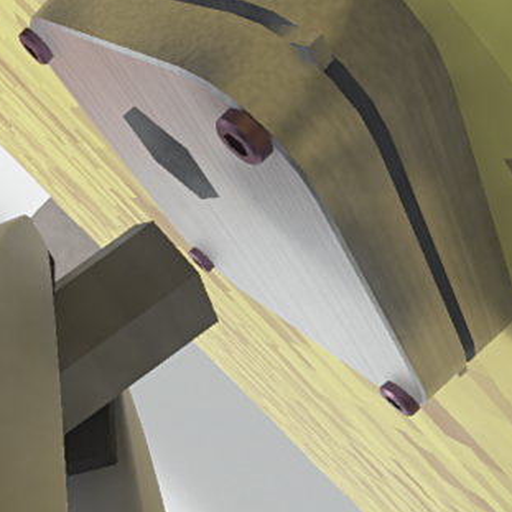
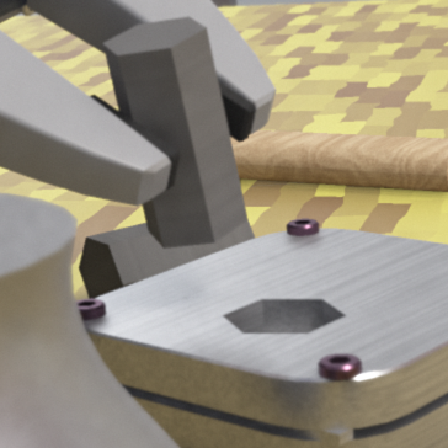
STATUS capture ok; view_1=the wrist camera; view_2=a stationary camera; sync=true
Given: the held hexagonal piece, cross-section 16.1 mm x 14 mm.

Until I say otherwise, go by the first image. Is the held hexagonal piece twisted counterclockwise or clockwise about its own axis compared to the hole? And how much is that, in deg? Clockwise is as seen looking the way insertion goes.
0 degrees

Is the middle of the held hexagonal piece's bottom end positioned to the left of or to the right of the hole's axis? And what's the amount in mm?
10.8 mm right

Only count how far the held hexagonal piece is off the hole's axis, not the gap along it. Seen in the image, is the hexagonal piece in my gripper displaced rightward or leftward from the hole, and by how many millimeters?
Rightward, 10.8 mm

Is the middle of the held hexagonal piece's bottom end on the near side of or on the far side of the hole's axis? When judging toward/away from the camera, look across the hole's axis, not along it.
near side

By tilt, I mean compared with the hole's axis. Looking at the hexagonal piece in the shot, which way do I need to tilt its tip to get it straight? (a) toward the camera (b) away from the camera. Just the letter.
a

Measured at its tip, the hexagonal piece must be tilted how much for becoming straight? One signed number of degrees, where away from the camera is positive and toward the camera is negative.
-7°

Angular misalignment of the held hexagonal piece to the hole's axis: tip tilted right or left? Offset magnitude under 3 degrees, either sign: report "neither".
right

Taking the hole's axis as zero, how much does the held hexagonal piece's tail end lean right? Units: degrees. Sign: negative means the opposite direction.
-9
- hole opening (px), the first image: (169, 155)
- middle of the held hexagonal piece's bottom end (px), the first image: (175, 271)
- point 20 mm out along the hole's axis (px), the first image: (65, 262)
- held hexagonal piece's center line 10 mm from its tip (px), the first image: (108, 320)
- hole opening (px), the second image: (283, 315)
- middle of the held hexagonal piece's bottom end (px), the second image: (197, 225)
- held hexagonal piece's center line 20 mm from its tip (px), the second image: (170, 106)
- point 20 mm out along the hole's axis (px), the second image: (275, 185)
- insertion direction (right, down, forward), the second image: [0.08, 0.97, 0.23]
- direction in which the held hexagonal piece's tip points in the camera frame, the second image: [0.22, 0.90, 0.37]
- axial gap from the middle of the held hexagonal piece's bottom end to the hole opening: 11.8 mm
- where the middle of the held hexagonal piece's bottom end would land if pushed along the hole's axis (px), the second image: (203, 298)
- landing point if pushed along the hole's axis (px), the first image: (247, 198)
